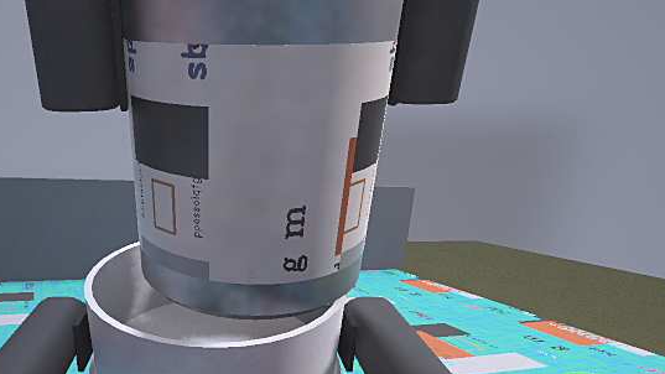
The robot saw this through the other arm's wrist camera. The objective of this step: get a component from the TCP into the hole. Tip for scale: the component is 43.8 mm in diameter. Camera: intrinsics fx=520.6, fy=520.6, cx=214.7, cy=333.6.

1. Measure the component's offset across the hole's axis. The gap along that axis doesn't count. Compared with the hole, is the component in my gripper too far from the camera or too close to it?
It's too far from the camera.
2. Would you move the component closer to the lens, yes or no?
Yes
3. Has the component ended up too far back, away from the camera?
Yes
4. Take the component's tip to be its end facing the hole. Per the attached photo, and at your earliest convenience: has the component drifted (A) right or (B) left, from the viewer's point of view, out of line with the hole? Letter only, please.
A
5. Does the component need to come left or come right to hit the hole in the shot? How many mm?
Left, 7 mm
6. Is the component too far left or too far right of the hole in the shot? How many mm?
Right, 7 mm
